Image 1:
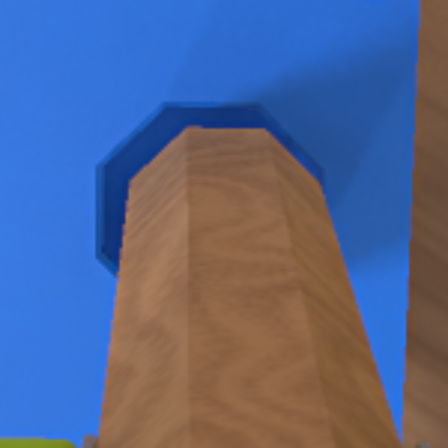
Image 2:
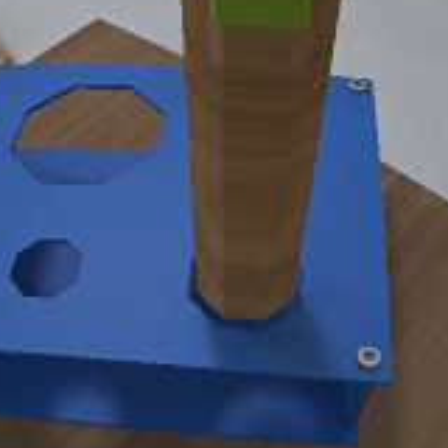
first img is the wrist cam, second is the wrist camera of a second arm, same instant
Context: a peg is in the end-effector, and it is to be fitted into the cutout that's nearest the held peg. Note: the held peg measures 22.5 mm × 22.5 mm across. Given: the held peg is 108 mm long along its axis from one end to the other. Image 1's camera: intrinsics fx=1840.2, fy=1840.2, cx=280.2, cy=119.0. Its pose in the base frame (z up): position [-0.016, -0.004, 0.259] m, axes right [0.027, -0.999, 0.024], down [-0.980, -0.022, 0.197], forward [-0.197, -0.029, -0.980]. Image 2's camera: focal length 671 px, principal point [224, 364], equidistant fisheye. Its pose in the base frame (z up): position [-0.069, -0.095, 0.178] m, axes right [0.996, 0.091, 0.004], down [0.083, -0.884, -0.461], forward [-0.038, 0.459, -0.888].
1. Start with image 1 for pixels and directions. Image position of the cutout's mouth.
[209, 213]

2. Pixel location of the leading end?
[224, 220]

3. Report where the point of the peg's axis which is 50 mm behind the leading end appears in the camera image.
[236, 356]

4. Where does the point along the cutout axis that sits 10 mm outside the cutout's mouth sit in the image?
[208, 235]

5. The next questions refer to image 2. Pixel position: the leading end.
[246, 277]

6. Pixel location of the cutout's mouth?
[245, 281]

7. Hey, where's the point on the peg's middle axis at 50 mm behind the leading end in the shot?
[254, 124]

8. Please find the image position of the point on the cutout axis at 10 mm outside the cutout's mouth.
[246, 256]

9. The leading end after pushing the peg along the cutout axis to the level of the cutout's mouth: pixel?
[245, 287]

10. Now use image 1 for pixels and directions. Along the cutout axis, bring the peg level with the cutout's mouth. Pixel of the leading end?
[224, 212]

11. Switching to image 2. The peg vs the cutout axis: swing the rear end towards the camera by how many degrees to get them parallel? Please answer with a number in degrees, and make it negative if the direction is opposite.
-2

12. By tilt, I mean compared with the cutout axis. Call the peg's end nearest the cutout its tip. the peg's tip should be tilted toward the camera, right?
yes

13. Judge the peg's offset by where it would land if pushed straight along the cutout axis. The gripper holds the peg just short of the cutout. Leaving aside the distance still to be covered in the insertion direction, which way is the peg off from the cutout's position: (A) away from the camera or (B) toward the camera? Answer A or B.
B

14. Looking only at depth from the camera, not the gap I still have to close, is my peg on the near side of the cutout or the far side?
It's on the near side.
